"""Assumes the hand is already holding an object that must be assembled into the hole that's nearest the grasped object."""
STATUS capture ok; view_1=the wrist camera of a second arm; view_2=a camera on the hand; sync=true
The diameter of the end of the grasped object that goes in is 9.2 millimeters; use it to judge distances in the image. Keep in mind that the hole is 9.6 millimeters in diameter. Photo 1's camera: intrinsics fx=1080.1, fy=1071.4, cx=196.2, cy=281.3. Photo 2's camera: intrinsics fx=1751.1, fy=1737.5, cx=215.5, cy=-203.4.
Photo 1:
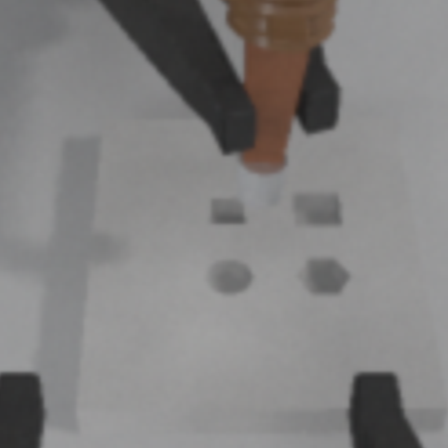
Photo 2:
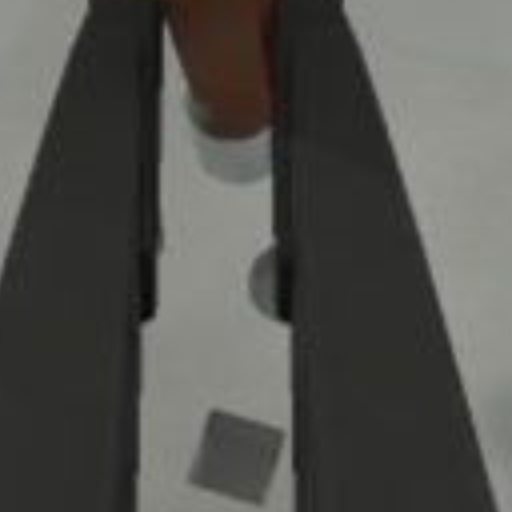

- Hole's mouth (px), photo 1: (229, 276)
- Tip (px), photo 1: (258, 193)
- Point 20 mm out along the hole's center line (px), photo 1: (229, 208)
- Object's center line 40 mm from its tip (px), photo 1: (281, 8)
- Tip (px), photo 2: (242, 144)
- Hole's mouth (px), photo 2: (293, 283)
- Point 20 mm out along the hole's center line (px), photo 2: (295, 186)
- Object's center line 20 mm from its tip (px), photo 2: (220, 29)
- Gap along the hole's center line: 24.4 mm
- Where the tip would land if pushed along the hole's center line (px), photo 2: (245, 265)
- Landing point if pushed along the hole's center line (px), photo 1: (255, 278)

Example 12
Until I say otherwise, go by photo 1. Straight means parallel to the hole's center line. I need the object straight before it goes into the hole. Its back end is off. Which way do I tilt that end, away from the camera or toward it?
Toward the camera.

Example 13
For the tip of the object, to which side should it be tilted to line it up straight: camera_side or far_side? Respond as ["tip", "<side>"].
["tip", "far_side"]

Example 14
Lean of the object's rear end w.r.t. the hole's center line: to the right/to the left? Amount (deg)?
Right, 4°

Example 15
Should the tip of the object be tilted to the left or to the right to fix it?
The tip should be tilted to the right.

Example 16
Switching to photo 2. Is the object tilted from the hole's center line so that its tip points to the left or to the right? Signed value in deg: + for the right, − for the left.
5
